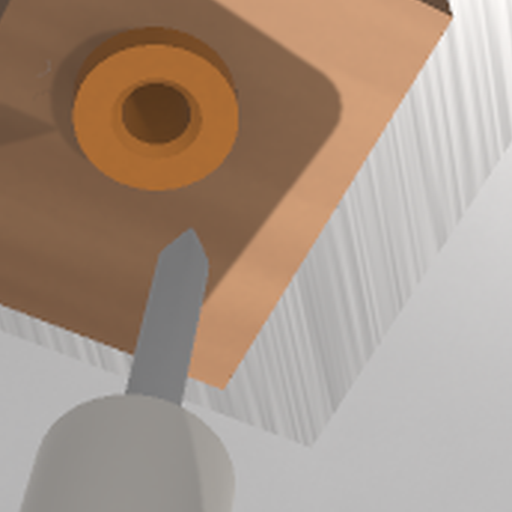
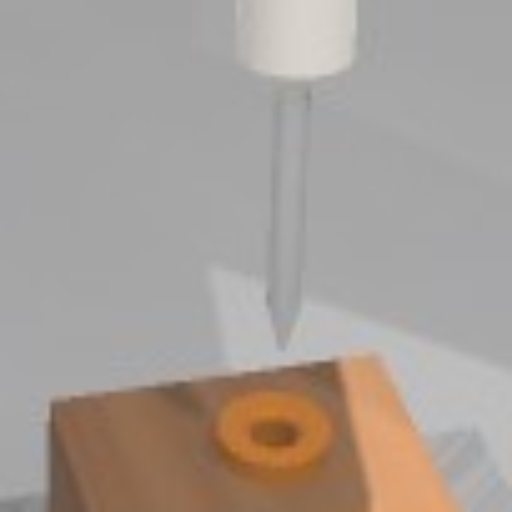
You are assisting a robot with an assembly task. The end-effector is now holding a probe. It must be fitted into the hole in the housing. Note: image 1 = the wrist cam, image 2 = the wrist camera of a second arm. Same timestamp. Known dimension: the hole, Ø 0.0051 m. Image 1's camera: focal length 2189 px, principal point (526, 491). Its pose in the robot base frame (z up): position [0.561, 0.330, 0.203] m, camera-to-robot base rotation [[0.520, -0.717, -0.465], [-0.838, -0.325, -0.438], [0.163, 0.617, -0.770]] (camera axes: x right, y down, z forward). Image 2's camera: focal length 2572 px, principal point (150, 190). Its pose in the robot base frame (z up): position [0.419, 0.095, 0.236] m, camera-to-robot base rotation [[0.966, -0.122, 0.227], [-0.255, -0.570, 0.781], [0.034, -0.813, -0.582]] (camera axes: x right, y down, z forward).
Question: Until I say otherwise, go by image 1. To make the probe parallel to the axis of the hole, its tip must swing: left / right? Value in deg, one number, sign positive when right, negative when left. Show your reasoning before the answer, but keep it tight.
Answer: Tip at (190, 231)
30 mm back along its center line: (140, 455)
If it were straight, that would be at (213, 497)
The difference has a component of 68.9 px left
At about 17.18 px/mm, that's 68.9 / 17.18 = 4.0 mm
Its tail end leans asin(4.0 / 30) = 8° that way, so its tip points right
Final answer: -8
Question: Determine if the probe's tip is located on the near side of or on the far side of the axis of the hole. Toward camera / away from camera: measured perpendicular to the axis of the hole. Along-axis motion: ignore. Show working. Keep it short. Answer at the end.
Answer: Image 1: tip at (190, 231), hole at (156, 119)
Image 2: tip at (281, 350), hole at (274, 427)
Let g be the gap along the axis, d the offset away from image 1's camera, and s the offset to the right in image 1
s ≈ 1.8 mm
In image 1 it looks 7.8 mm out along the axis: 0.48 g + 0.88 d - 0.01 s = 7.8
In image 2 it looks 8.0 mm out along the axis: 0.76 g - 0.5 d - 0.42 s = 8.0
Solving: g = 12.8 mm, d = 1.9 mm
Final answer: far side
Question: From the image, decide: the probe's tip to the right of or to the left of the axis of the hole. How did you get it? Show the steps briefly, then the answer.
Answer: Tip at (190, 231), hole at (156, 119)
Gap along the axis ≈ 12.8 mm
Pushed straight in, it lands at (183, 141)
Its miss has a component of 24.8 px right
Scale that way ≈ 13.64 px/mm
Offset = 24.8 / 13.64 = 1.8 mm
Final answer: right
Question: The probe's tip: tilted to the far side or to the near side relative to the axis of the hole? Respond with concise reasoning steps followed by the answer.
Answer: If it were straight, the probe would be seen about 32° from end-on
It's seen about 26° from end-on
Its tail end leans 32 - 26 = 6° to the near side, so its tip points to the far side
Final answer: far side
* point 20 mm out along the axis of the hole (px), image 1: (166, 264)
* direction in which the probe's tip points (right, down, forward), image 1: [-0.03, -0.54, 0.84]
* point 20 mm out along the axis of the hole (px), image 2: (286, 278)
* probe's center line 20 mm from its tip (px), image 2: (289, 173)
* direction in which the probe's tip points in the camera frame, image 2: [-0.01, 0.90, 0.44]
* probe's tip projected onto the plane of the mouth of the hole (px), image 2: (274, 444)
